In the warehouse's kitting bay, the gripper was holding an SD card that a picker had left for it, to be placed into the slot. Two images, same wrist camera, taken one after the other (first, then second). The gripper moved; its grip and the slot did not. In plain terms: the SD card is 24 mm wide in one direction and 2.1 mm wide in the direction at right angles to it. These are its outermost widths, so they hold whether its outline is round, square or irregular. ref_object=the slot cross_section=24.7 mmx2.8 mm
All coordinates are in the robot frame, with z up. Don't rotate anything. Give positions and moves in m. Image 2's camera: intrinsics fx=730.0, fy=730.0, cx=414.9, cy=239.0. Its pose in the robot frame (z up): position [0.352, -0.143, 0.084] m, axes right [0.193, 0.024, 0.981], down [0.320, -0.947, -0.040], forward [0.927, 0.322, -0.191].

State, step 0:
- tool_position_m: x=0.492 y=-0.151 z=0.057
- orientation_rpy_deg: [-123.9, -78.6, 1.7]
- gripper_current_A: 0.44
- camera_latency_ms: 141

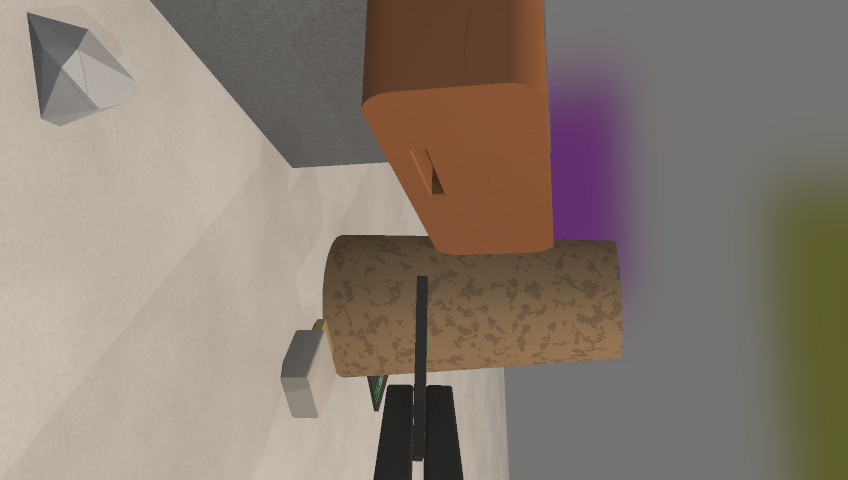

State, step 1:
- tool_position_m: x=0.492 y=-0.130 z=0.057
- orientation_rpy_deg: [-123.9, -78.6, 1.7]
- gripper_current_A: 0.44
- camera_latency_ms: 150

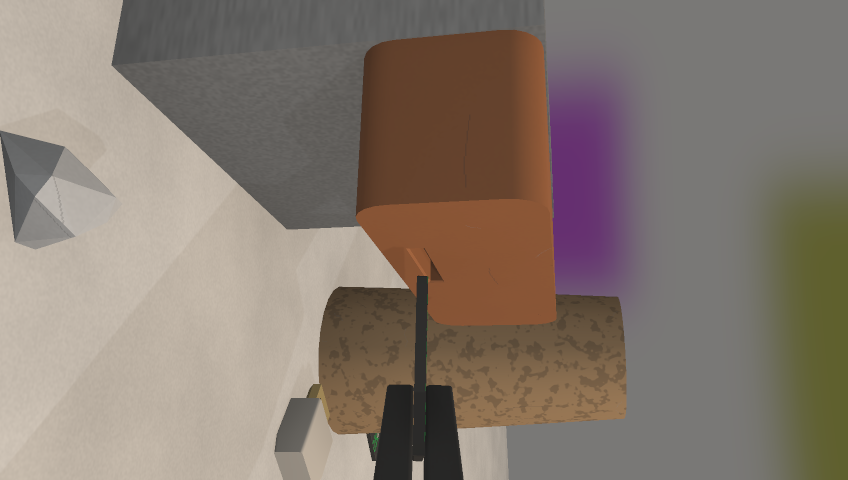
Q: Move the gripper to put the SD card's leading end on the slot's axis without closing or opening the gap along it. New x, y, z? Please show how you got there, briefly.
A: Now at x=0.492 y=-0.130 z=0.057
Move by x=0.008 y=0.000 z=-0.001
x: 0.492 + 0.008 = 0.500
y: -0.130 + 0.000 = -0.130
z: 0.057 - 0.001 = 0.056
Final answer: x=0.500 y=-0.130 z=0.056
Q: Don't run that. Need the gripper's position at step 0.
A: x=0.492 y=-0.151 z=0.057
